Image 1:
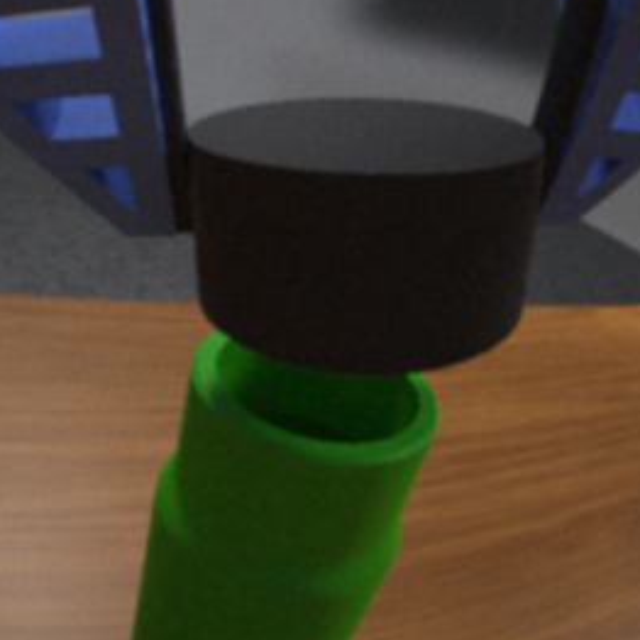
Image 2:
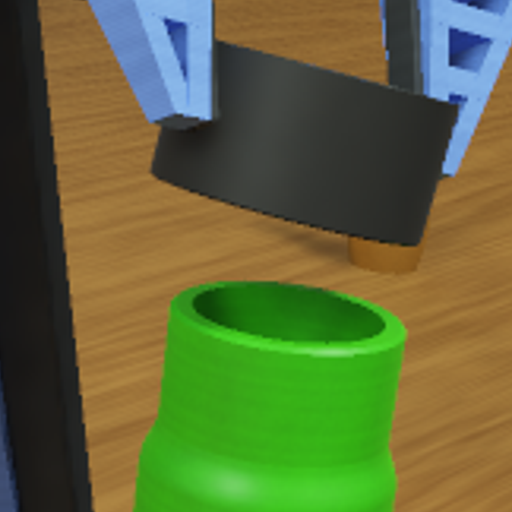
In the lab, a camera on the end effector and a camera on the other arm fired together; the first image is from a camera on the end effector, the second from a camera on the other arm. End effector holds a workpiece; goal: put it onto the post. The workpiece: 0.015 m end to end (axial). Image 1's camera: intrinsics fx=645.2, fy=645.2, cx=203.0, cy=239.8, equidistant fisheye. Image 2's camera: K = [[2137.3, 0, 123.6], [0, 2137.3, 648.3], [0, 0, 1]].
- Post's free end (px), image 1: (319, 377)
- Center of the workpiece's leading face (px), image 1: (360, 287)
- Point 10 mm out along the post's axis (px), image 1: (343, 289)
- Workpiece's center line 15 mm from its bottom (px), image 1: (366, 125)
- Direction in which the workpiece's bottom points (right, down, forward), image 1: [0.05, 0.93, 0.36]
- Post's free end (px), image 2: (288, 313)
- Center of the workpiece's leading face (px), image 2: (284, 209)
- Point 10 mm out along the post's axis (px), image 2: (300, 223)
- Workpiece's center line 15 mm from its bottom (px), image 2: (322, 69)
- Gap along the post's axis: 11.2 mm
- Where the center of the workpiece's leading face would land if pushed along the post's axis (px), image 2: (271, 309)
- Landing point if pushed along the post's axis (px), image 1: (331, 388)
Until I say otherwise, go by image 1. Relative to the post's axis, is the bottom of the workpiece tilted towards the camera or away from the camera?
Away
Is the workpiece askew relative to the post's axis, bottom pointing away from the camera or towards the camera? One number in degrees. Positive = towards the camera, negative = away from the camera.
-4
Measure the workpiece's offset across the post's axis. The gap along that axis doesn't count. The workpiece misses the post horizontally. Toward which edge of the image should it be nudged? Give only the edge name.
left
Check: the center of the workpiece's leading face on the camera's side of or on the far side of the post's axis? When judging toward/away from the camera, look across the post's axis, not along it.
Camera's side
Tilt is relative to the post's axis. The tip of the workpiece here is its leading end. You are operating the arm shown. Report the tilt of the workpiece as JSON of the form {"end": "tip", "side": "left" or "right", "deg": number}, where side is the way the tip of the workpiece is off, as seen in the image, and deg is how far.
{"end": "tip", "side": "right", "deg": 11}
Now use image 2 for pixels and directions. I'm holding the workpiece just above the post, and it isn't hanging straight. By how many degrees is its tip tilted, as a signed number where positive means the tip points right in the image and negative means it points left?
-8°
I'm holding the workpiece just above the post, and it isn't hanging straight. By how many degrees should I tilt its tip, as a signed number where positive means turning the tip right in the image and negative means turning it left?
8°
